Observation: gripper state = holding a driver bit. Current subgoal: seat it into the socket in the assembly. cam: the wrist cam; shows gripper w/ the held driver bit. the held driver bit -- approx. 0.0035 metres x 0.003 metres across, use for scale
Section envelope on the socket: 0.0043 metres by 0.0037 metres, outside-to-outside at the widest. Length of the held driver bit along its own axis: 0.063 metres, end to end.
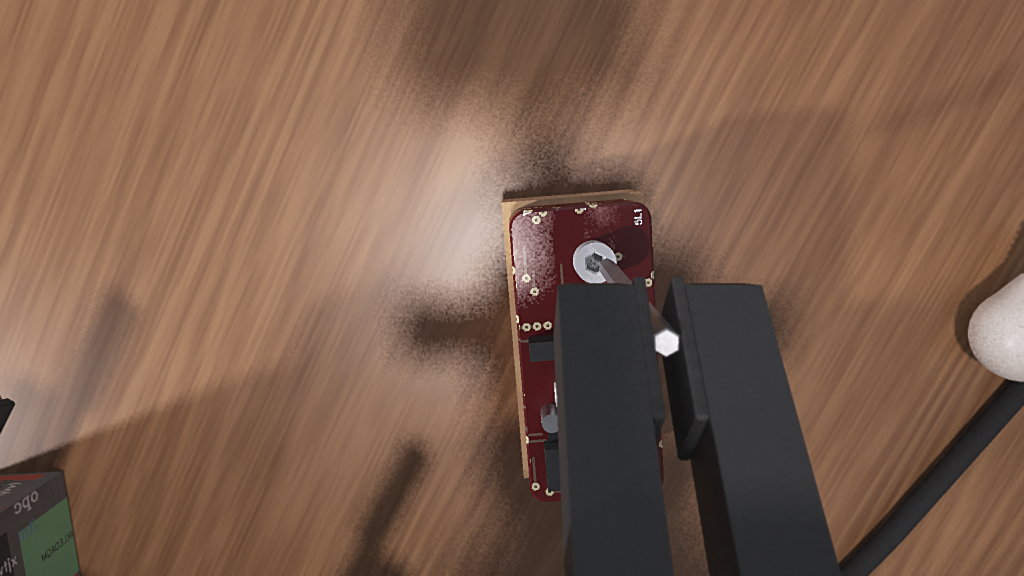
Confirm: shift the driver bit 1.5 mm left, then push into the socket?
Not yet. Turn the driver bit 5° counterclockwise, as seen from its tail end. Then make that move, and push it straight in.
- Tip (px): [606, 266]
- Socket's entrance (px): [595, 263]
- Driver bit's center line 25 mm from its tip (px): [622, 287]
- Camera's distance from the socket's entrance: 15.3 cm
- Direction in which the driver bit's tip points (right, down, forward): [0.02, -0.18, 0.98]
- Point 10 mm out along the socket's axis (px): [601, 269]
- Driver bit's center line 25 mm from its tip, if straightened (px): [626, 284]
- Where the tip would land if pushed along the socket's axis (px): [602, 262]
